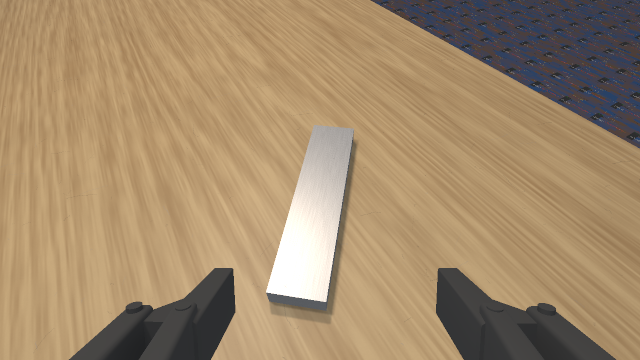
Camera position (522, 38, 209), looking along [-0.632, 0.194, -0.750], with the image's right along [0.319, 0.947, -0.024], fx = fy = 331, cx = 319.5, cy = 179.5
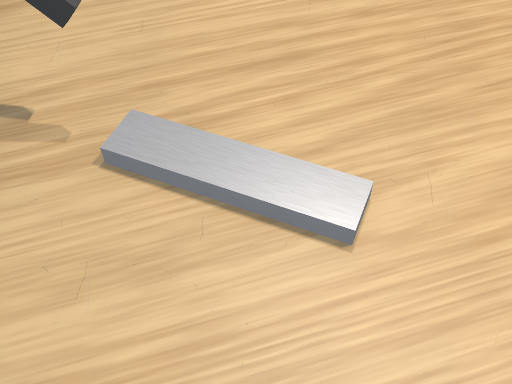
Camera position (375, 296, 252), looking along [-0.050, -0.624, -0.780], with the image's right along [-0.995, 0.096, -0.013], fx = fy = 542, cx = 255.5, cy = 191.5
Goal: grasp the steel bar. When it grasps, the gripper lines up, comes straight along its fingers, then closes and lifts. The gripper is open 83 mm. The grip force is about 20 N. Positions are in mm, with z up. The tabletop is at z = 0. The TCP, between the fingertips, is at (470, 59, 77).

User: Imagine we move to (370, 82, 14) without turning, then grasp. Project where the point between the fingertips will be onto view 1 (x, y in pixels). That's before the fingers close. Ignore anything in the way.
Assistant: (316, 194)

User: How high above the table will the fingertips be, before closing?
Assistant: 14 mm

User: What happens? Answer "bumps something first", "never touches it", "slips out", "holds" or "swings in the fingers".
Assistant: holds

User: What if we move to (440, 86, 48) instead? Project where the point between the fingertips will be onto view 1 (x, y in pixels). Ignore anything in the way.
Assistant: (361, 245)

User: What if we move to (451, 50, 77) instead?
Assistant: (301, 257)

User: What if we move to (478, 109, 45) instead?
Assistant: (435, 300)

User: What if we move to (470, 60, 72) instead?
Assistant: (337, 294)

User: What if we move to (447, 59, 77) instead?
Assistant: (318, 244)

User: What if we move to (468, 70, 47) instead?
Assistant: (354, 305)

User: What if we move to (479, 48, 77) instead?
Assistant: (317, 321)
